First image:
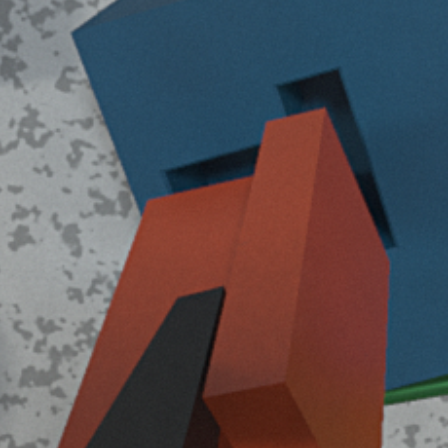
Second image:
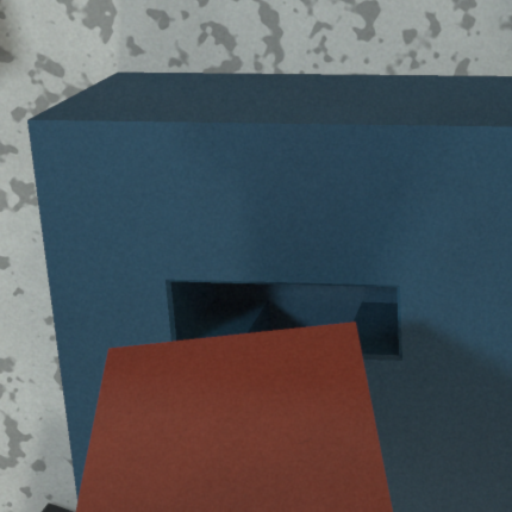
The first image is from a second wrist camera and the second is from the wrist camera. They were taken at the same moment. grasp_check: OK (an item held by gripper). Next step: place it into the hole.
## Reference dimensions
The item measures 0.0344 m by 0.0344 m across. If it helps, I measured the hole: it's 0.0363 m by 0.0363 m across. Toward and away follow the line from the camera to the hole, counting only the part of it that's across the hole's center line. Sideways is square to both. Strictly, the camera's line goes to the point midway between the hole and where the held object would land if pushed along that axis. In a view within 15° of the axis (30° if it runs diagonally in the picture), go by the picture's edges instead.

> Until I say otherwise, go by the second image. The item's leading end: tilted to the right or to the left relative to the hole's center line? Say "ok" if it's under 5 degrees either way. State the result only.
left

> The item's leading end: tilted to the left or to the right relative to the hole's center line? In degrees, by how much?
left, 17 degrees

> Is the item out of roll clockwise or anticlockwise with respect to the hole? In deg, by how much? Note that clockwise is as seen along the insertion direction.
0 degrees
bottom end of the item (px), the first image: [261, 211]
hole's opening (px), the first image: [273, 187]
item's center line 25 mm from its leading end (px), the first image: [235, 330]
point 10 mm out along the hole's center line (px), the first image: [265, 211]
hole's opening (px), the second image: [288, 389]
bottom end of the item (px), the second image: [244, 435]
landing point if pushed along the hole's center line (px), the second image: [272, 383]
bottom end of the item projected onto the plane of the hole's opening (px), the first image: [274, 173]
